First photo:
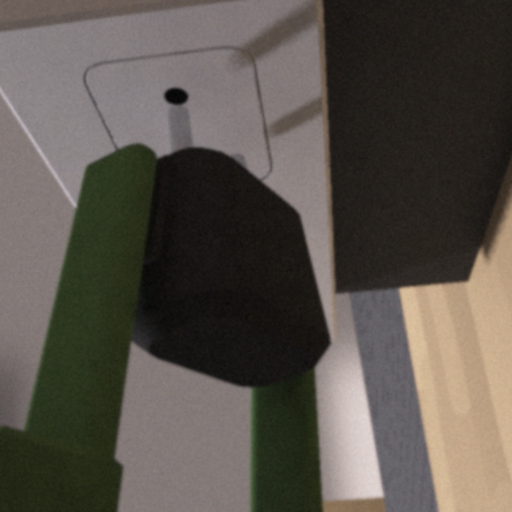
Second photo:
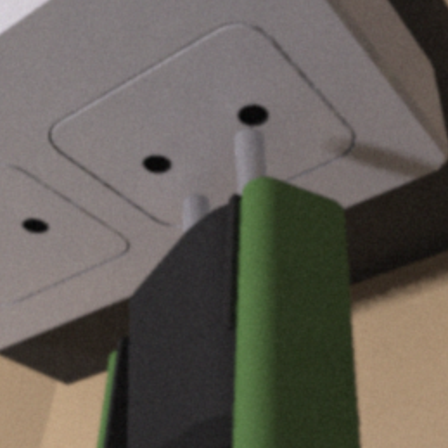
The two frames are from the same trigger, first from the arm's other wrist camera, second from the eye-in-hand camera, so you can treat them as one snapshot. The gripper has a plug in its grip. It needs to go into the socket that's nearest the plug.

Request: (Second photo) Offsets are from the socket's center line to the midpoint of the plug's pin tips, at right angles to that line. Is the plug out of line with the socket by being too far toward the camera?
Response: No
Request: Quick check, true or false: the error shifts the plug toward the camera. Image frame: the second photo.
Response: False
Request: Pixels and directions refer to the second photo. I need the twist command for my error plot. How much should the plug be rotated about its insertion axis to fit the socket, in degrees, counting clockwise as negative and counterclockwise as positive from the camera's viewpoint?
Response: -27°
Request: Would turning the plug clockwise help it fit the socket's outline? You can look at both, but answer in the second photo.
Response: Yes.
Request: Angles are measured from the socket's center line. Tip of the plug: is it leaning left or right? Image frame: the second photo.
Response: Left.
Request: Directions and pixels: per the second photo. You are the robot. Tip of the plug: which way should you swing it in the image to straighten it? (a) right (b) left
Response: a
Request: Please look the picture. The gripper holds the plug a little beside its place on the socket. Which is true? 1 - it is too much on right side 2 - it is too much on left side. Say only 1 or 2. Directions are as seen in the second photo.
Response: 1
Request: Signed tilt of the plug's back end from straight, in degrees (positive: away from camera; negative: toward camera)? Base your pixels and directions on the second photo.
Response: +6°
